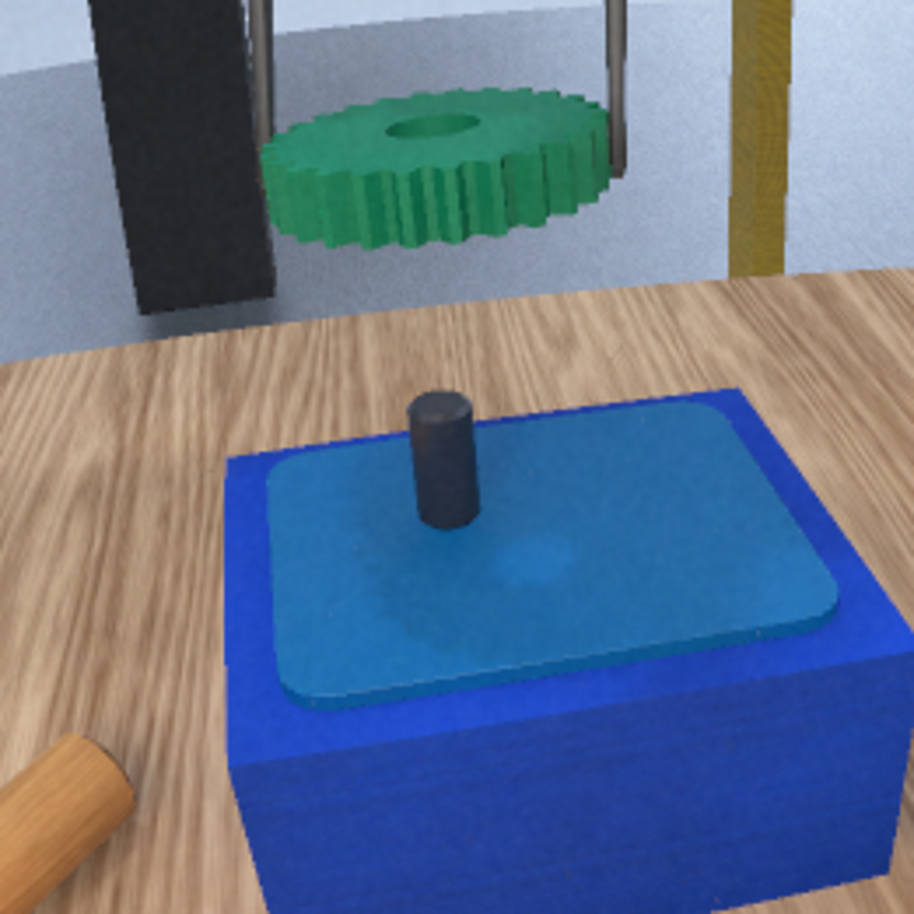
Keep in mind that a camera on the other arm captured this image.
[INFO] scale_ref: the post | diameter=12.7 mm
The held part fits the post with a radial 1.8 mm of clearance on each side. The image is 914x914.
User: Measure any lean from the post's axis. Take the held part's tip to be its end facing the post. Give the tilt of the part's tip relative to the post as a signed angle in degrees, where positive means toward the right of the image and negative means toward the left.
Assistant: +2°

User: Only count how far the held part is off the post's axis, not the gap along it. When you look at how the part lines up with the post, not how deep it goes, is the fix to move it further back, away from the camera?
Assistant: Yes

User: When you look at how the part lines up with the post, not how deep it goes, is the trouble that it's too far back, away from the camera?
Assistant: No

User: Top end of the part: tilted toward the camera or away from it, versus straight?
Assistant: Away

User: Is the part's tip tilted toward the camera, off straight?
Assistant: Yes.

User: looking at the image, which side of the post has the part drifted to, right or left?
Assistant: right

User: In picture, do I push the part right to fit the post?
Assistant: No
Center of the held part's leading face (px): (439, 192)
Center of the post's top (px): (438, 401)
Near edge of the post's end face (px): (439, 414)
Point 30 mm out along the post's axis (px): (425, 255)
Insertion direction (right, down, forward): [0.02, 0.81, 0.58]
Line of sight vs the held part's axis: 74 deg
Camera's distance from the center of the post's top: 26.1 cm
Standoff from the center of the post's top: 44.0 mm
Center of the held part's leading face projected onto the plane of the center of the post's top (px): (457, 416)
